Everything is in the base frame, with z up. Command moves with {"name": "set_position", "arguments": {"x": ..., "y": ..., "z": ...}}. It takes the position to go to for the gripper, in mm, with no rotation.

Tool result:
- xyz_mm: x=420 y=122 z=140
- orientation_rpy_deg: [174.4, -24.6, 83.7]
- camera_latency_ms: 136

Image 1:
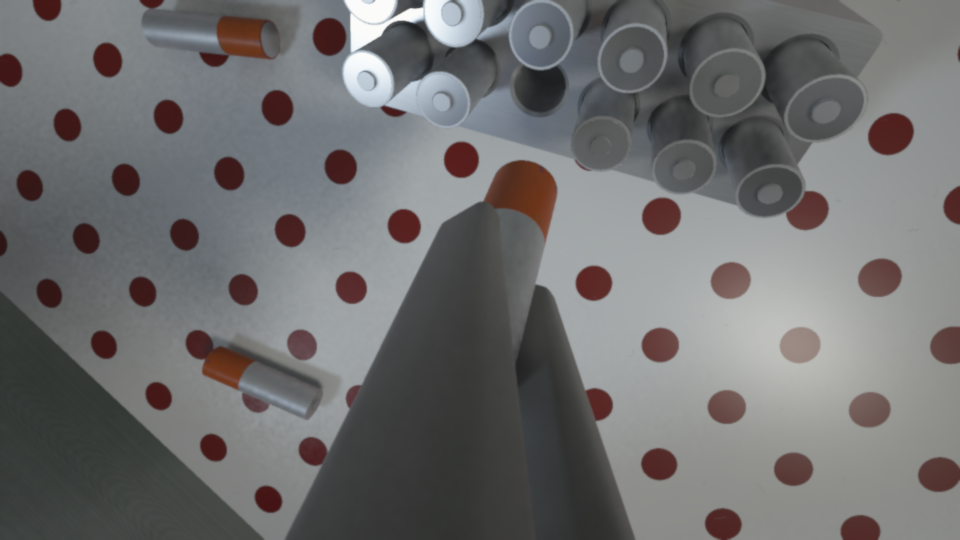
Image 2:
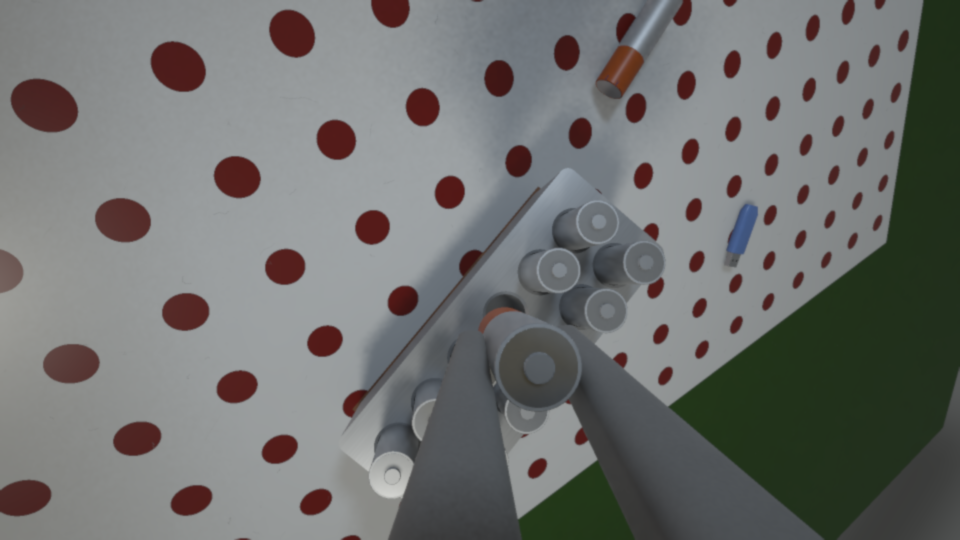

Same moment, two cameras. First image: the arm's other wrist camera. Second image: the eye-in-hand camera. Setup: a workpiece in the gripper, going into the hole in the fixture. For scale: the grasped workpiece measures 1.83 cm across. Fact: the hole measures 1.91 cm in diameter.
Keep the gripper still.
{"name": "set_position", "arguments": {"x": 420, "y": 122, "z": 140}}
